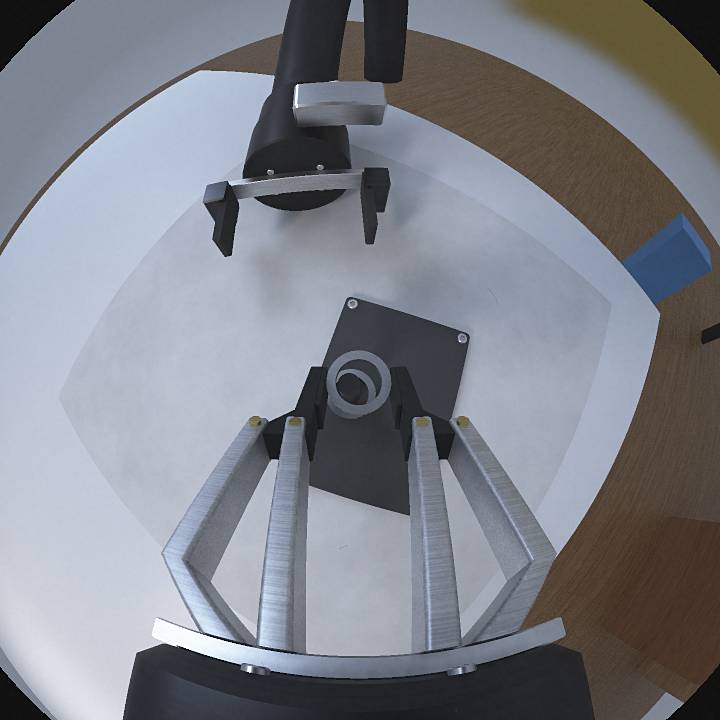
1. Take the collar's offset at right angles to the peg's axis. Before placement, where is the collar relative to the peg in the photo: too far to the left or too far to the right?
It's too far to the right.
